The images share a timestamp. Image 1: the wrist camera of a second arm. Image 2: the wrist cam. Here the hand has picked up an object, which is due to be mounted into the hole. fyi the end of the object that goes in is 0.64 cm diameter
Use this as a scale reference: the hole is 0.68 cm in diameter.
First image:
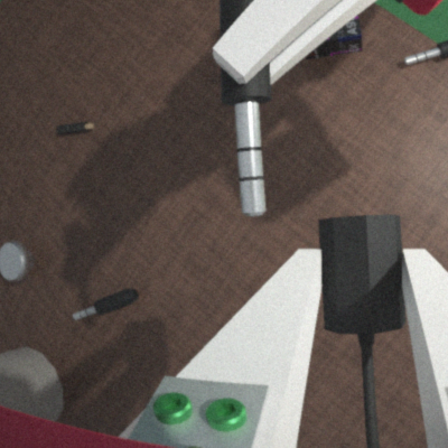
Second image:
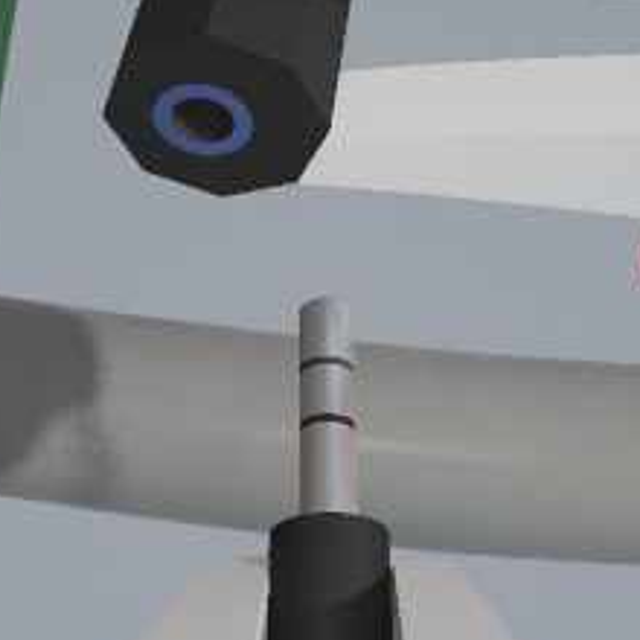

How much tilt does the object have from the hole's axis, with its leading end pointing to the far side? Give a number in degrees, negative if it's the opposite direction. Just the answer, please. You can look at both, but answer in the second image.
-1
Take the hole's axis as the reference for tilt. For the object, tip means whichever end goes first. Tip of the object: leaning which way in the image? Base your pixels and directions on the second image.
Left
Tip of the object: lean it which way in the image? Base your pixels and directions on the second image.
Right
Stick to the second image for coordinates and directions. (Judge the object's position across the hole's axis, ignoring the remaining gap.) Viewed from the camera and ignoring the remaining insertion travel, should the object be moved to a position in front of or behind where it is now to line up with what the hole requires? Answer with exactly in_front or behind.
in_front
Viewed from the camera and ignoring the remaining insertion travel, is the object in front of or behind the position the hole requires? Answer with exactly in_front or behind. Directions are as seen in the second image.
behind
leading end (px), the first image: [254, 215]
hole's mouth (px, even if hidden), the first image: [359, 218]
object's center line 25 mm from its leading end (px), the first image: [247, 119]
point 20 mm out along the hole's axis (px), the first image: [355, 150]
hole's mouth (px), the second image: [202, 120]
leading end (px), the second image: [325, 305]
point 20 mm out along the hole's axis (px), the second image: [165, 273]
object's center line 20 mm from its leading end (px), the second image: [327, 454]
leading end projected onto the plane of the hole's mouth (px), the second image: [326, 297]
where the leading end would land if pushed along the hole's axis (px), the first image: [254, 220]
